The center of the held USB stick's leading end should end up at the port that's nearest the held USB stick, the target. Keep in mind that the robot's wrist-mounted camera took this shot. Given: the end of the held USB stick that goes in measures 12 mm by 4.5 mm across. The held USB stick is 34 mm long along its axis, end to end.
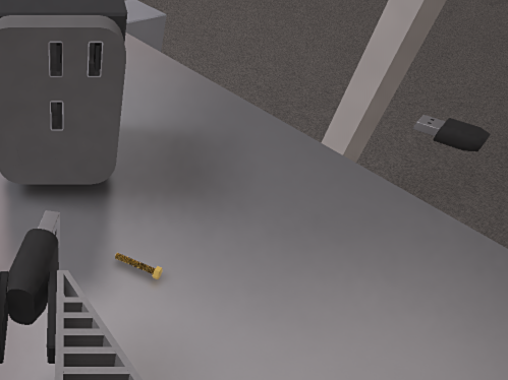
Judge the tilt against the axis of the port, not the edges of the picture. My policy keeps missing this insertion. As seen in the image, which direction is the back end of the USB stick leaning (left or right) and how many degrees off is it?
Left, 12.9 degrees
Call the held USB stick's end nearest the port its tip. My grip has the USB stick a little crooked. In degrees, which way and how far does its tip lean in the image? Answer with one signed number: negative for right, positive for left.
-12.9°
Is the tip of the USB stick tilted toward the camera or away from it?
away
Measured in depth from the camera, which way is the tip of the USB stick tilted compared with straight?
Away from the camera
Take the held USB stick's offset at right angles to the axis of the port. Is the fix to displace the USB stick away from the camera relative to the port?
Yes
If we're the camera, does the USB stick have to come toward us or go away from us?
away from us
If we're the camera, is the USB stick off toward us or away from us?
toward us
